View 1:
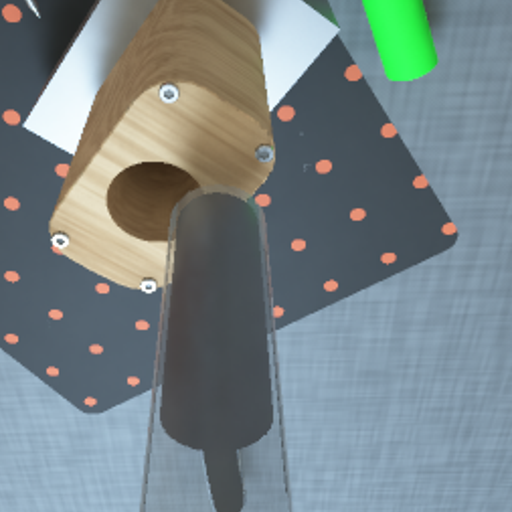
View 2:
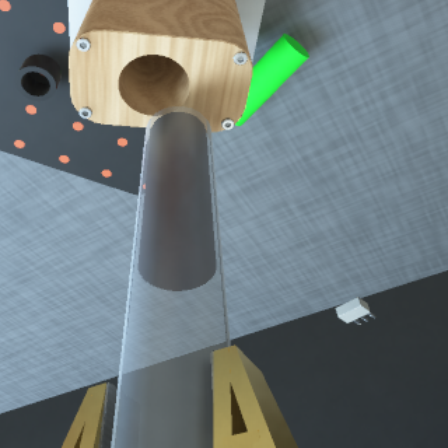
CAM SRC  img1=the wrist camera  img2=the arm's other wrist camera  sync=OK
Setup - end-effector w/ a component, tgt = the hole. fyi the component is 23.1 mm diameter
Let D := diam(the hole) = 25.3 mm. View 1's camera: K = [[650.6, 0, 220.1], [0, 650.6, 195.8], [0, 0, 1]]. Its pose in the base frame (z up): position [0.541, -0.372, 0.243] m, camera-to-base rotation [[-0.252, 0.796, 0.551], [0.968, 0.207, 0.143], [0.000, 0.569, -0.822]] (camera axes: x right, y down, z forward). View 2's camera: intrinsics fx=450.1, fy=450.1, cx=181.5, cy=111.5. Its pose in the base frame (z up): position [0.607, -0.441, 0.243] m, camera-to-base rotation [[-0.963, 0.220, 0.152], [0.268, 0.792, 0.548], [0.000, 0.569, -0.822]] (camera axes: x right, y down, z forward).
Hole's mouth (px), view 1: (155, 203)
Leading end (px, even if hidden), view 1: (217, 221)
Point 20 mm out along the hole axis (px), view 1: (148, 253)
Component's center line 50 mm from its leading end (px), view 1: (216, 388)
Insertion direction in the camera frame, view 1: [0.00, -0.57, 0.82]
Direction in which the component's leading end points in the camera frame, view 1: [0.00, -0.57, 0.82]
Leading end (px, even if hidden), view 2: (178, 131)
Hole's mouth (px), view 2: (154, 86)
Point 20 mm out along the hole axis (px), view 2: (150, 119)
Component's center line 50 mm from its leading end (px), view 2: (177, 247)
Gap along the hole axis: 8.7 mm
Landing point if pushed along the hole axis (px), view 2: (178, 117)
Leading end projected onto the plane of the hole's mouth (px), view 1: (217, 201)
